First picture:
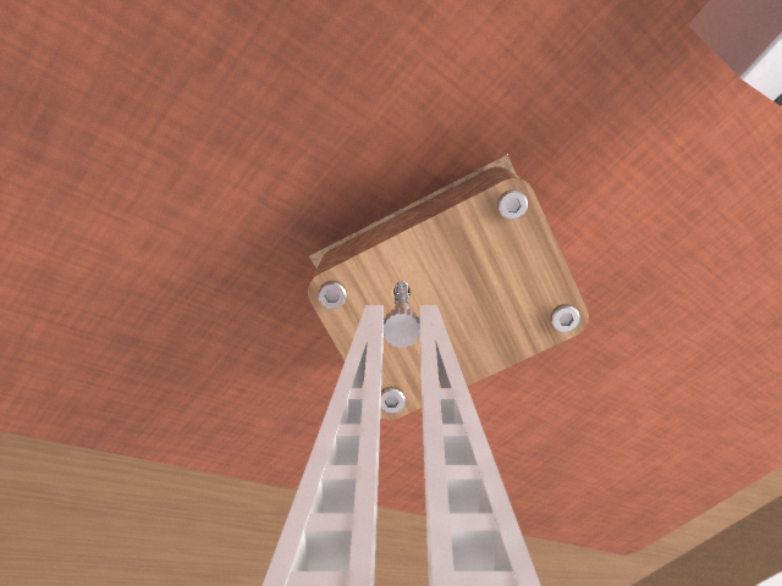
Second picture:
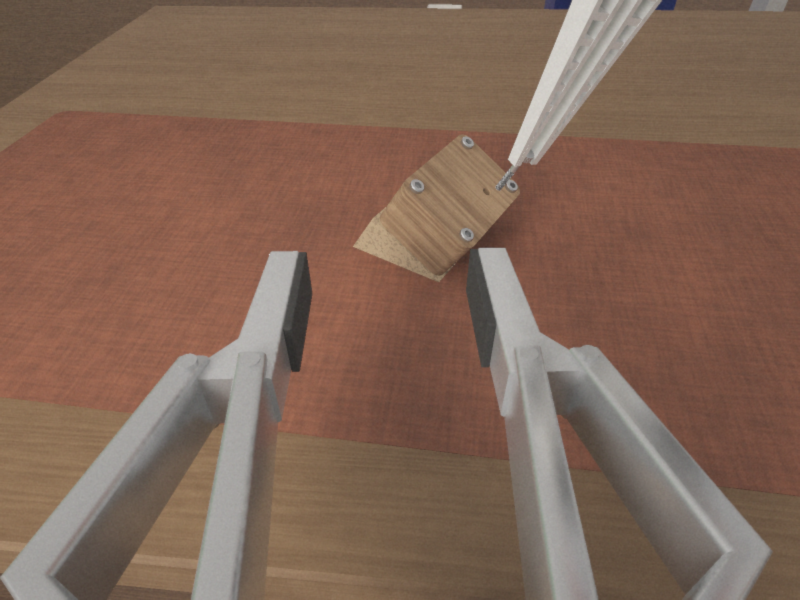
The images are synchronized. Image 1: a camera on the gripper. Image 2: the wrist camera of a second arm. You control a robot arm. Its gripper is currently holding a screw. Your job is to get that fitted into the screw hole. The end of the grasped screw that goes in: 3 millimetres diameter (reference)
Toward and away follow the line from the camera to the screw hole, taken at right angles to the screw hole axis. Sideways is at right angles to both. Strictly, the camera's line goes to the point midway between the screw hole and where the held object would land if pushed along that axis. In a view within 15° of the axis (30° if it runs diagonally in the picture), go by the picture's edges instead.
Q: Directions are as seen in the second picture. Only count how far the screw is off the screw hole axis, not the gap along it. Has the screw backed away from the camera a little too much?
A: No

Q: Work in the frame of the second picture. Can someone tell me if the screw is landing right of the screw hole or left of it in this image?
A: It's landing right of it.

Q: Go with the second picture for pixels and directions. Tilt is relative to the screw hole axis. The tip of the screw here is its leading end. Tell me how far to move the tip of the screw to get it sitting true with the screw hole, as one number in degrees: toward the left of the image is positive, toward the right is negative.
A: 5°

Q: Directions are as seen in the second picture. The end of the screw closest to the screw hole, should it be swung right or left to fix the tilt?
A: It should be swung left.

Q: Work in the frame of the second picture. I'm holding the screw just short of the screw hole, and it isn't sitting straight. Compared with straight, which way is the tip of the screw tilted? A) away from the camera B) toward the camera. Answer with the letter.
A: B

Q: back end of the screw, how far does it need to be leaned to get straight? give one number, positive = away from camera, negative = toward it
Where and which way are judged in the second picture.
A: -3°

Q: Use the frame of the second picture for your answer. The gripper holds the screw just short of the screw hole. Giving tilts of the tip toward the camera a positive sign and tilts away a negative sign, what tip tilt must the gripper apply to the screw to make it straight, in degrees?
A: -3°
